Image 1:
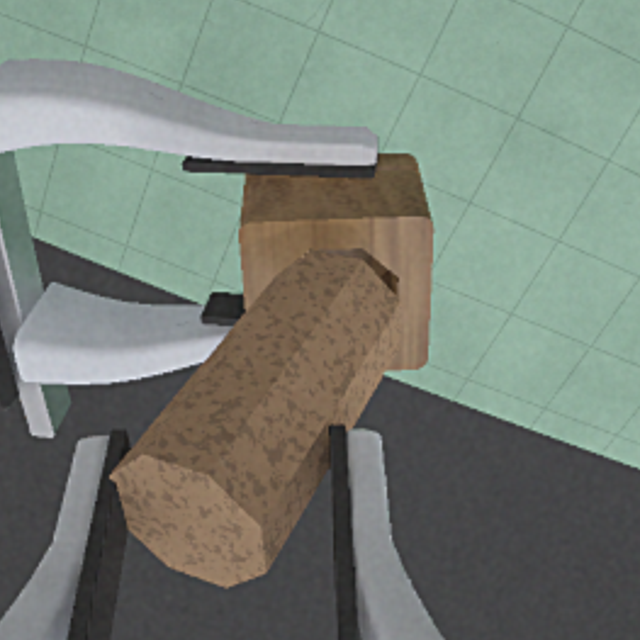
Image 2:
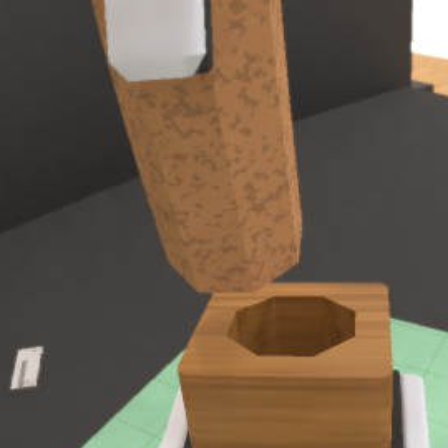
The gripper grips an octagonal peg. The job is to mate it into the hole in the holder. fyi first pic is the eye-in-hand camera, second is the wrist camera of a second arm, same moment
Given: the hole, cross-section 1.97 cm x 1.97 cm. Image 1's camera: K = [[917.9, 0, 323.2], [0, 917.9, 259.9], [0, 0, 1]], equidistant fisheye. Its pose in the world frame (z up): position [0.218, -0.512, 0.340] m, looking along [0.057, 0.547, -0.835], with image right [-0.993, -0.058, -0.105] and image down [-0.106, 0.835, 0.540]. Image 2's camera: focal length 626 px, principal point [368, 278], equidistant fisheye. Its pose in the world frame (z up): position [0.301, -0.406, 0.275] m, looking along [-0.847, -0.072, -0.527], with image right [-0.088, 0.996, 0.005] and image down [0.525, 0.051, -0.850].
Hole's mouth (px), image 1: [338, 300]
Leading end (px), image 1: [337, 310]
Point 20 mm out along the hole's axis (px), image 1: [343, 378]
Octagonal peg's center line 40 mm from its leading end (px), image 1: [206, 496]
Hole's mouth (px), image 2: [292, 323]
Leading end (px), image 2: [236, 243]
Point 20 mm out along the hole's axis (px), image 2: [286, 201]
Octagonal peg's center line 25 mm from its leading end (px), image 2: [207, 101]
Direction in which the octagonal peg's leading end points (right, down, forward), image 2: [0.00, 0.66, 0.75]
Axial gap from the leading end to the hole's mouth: 13.7 mm
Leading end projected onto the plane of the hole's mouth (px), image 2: [243, 324]
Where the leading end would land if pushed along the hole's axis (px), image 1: [334, 260]
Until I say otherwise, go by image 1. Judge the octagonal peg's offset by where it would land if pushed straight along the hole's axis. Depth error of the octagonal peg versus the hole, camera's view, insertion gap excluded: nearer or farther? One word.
nearer
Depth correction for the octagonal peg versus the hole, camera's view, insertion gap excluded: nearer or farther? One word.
farther
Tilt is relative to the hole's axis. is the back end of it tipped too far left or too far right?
left
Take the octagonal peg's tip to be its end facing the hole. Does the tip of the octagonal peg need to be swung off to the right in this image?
No.
